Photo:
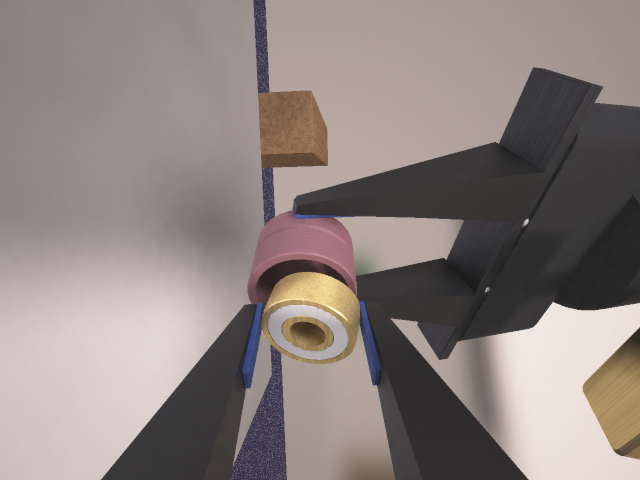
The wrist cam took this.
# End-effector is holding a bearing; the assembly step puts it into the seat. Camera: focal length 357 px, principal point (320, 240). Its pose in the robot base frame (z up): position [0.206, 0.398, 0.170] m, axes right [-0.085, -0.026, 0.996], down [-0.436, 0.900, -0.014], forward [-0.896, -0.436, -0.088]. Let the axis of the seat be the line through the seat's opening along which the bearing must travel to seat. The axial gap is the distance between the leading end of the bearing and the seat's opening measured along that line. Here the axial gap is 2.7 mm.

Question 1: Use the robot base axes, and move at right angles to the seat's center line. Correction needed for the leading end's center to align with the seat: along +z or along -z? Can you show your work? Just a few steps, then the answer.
Move right ≈ -4.1 mm, along [-0.13, 0.01, 0.99]
Move to the far side ≈ -1.9 mm, along [-0.89, 0.44, -0.12]
z: -4.1 × 0.99 + -1.9 × -0.12 = -3.8 mm
So: -z

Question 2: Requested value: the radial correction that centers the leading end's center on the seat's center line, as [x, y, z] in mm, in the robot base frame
[2.2, -0.9, -3.9]

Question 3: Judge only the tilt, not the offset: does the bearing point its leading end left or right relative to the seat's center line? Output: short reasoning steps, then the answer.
Leading end at (315, 306)
10 mm back along its center line: (307, 332)
If it were straight, that would be at (314, 333)
The difference has a component of 6.5 px left
At about 3.54 px/mm, that's 6.5 / 3.54 = 1.8 mm
Its tail end leans asin(1.8 / 10) = 10° that way, so its leading end points right
So: Right

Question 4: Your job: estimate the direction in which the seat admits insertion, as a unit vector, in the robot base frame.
[-0.44, -0.90, -0.05]

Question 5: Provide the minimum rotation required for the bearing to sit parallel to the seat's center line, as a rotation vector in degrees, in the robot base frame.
[9, -5, 2]

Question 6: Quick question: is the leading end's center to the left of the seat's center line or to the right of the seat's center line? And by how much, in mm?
Right, 4.1 mm

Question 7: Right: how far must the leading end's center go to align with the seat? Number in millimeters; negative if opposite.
-4.1

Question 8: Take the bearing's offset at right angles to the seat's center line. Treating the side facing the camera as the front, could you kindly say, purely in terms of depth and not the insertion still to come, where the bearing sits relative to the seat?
Behind it

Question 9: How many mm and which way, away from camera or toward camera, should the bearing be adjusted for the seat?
1.9 mm toward the camera.

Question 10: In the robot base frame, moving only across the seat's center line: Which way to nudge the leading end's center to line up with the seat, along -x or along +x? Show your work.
Move right ≈ -4.1 mm, along [-0.13, 0.01, 0.99]
Move to the far side ≈ -1.9 mm, along [-0.89, 0.44, -0.12]
x: -4.1 × -0.13 + -1.9 × -0.89 = 2.2 mm
So: +x

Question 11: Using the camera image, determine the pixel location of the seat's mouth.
(302, 294)

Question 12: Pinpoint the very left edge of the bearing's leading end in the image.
(271, 298)

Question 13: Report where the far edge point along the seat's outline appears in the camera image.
(301, 324)

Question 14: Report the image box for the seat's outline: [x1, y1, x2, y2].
[255, 260, 348, 324]

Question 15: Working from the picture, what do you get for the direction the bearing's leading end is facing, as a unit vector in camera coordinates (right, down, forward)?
[0.19, -0.59, 0.79]

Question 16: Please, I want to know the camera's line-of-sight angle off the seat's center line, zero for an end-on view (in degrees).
47°

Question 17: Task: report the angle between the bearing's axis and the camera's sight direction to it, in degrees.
48°

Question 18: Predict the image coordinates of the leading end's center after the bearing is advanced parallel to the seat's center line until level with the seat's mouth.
(315, 299)

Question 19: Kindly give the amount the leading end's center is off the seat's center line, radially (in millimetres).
4.6 mm
